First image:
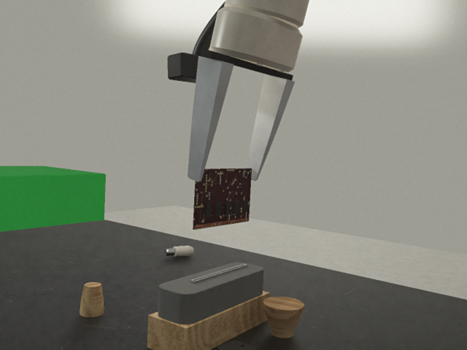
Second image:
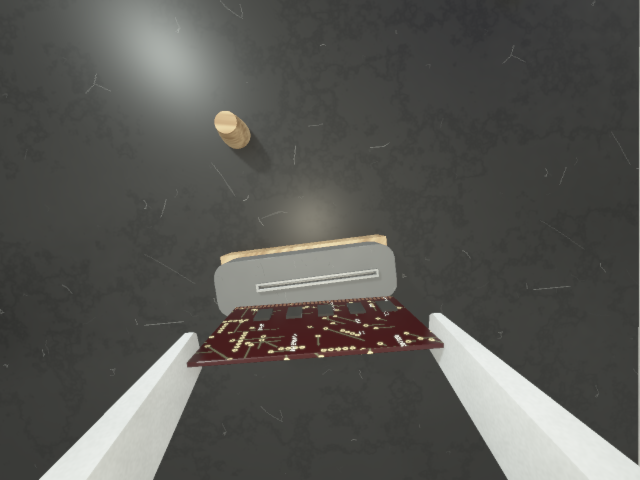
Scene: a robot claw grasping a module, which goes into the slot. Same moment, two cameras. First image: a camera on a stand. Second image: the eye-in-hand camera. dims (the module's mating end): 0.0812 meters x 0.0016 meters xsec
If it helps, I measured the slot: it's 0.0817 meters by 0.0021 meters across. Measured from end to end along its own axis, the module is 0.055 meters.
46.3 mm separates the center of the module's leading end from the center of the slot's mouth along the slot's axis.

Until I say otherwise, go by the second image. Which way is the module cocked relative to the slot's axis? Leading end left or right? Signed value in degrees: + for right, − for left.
0
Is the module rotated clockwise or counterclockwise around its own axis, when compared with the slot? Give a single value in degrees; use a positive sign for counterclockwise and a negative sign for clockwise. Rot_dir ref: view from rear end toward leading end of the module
-3
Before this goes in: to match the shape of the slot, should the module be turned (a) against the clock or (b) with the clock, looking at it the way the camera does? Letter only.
a
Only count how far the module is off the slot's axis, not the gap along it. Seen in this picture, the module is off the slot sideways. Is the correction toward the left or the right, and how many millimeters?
Toward the right, 2 mm
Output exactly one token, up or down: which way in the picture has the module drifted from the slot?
down
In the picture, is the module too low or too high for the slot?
It's too low in the picture.
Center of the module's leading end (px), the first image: (222, 225)
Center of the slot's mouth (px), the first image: (221, 271)
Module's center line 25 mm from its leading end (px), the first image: (224, 199)
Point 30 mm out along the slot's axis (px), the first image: (222, 241)
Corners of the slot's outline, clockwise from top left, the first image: (193, 279), (243, 264), (244, 264), (195, 280)
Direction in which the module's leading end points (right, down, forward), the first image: [-0.05, 1.00, 0.06]
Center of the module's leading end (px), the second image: (314, 302)
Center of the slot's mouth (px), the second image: (317, 280)
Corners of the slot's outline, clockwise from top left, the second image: (260, 286), (373, 271), (374, 274), (261, 289)
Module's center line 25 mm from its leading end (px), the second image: (315, 320)
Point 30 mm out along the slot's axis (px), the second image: (318, 291)
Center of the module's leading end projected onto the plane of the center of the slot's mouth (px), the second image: (314, 282)
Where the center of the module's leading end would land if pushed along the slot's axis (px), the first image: (220, 272)
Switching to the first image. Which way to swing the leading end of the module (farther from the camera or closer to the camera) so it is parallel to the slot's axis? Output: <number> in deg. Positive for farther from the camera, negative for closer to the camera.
0
